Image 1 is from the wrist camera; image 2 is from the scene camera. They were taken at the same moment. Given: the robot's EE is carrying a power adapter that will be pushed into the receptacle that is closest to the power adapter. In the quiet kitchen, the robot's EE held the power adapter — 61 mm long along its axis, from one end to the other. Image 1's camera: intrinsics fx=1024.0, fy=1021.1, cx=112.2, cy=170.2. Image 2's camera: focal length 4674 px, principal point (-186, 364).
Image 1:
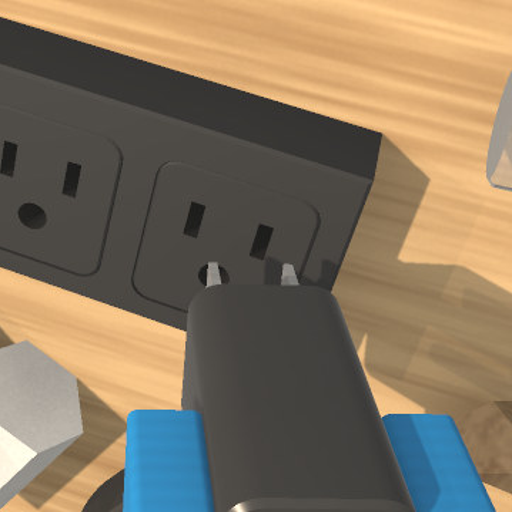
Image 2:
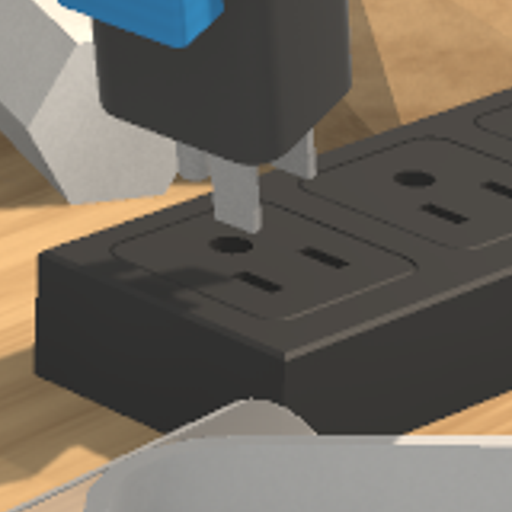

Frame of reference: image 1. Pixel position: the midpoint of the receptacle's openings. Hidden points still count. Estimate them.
(221, 252)

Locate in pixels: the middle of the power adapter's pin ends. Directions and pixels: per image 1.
(245, 303)

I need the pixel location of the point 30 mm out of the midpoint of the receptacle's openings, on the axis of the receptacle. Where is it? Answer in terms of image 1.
(181, 356)

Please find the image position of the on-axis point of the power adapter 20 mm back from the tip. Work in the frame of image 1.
(262, 375)

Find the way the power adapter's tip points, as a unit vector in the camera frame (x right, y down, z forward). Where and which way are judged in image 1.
[-0.01, -0.44, 0.90]

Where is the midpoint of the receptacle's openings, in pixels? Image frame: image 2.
(262, 258)

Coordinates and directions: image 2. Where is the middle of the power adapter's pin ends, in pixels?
(233, 185)

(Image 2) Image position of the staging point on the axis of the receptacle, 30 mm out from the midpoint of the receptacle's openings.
(275, 46)

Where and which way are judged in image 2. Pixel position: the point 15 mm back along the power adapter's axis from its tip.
(226, 96)

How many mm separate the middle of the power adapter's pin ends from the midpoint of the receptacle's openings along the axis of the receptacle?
12.4 mm

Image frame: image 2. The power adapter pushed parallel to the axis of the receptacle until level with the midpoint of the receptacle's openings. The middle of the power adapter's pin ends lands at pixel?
(228, 272)

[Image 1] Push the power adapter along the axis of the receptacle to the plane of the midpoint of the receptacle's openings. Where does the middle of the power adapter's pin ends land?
(258, 263)

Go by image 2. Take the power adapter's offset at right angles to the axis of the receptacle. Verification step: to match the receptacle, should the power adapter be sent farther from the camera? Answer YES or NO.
YES

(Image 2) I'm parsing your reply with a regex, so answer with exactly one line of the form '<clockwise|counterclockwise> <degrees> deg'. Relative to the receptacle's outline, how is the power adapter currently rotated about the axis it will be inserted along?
counterclockwise 9.4 deg

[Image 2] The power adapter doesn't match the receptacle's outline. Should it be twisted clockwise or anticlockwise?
clockwise

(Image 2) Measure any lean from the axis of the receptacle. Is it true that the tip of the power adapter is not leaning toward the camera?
Yes

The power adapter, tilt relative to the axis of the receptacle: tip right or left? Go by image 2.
right

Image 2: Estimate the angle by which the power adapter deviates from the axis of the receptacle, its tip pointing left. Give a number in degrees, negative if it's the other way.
-5.9

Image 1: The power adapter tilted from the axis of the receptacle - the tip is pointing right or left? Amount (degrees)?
16.6° left

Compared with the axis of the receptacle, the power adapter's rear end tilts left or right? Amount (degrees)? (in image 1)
16.6° right
